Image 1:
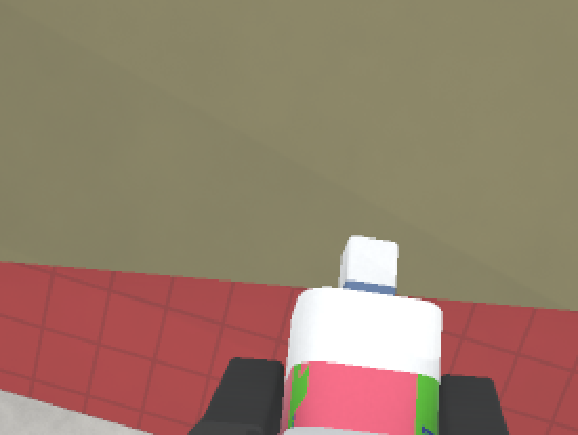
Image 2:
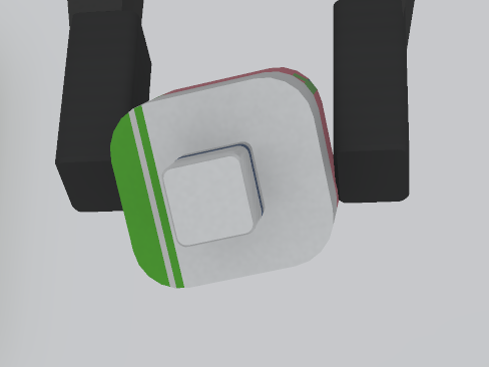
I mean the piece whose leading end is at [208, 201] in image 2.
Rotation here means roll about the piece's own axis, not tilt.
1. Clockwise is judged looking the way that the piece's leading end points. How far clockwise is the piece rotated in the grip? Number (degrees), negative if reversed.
10
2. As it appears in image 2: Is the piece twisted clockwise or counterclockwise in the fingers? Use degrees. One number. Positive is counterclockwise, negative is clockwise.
10
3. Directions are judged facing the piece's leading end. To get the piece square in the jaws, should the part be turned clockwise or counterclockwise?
Clockwise
